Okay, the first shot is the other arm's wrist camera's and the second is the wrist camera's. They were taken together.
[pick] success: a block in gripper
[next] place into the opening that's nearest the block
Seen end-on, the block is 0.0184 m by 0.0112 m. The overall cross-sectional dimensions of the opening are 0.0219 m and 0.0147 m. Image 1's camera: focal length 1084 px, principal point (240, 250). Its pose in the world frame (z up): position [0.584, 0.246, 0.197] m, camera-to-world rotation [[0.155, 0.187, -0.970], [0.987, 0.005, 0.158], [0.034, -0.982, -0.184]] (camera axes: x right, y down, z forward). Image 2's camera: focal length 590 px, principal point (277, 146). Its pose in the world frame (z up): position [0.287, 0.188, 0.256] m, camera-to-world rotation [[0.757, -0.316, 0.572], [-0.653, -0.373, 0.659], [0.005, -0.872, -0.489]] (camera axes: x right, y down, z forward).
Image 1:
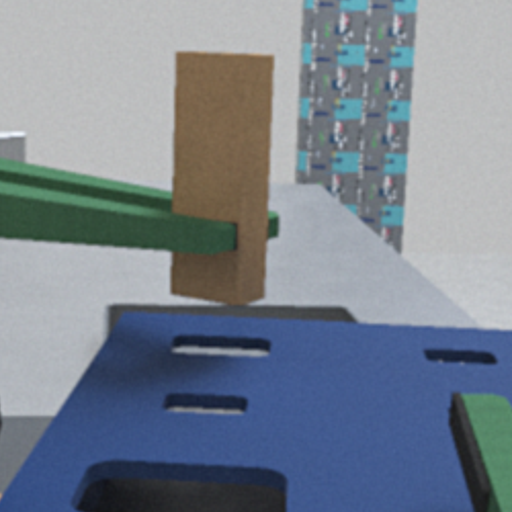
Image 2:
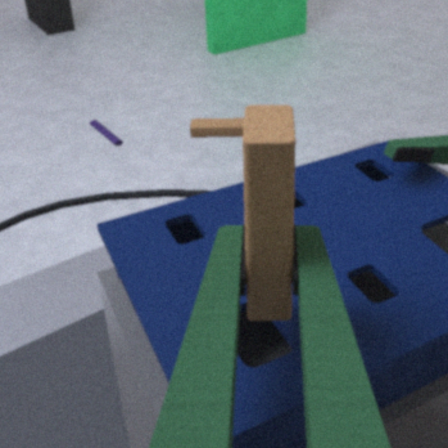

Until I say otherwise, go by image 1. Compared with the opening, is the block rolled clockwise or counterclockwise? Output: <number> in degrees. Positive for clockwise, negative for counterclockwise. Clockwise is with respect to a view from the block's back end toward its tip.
28
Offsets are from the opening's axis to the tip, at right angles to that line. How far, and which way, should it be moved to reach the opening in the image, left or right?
1.1 mm right
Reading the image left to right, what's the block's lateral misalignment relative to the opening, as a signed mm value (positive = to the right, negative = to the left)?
-1.1 mm
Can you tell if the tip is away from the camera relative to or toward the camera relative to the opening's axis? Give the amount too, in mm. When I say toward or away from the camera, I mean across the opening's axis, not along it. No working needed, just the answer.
Toward, 4.1 mm
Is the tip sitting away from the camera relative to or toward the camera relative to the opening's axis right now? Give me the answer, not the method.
Toward
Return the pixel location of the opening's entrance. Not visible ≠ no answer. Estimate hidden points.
(220, 344)
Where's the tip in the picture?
(217, 296)
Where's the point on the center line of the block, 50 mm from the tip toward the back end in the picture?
(224, 57)
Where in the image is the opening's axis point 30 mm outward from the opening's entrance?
(225, 209)
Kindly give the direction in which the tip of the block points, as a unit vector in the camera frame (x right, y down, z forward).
[-0.03, 0.98, 0.18]
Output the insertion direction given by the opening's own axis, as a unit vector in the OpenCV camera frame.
[-0.03, 0.98, 0.18]
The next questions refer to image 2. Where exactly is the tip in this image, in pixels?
(269, 295)
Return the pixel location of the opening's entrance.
(254, 331)
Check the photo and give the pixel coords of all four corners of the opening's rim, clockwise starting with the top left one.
(213, 314), (260, 297), (298, 349), (248, 371)
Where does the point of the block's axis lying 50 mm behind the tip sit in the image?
(269, 126)
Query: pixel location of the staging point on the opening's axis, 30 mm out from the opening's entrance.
(252, 243)
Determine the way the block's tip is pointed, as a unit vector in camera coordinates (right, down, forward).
[-0.01, 0.87, 0.49]
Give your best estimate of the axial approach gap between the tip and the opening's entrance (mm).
11.9 mm
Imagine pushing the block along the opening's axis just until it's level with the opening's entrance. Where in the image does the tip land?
(269, 327)
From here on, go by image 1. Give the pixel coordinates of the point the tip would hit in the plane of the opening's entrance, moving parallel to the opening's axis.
(215, 350)
